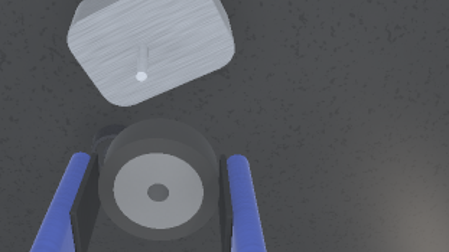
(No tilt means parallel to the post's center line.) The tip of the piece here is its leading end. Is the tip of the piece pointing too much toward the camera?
No

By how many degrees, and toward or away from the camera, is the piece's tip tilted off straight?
14.5 degrees, away from the camera.

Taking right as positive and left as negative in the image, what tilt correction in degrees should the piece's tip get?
-3.8°

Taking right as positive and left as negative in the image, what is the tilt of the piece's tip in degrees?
3.8°

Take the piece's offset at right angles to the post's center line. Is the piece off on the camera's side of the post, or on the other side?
the camera's side

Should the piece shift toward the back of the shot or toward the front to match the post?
Toward the back

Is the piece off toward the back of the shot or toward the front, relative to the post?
Toward the front

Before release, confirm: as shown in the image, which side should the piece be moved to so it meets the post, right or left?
Left

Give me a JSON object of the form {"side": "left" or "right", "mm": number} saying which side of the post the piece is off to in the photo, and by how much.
{"side": "right", "mm": 8.0}

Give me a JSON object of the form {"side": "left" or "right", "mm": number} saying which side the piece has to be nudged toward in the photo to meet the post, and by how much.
{"side": "left", "mm": 8.0}
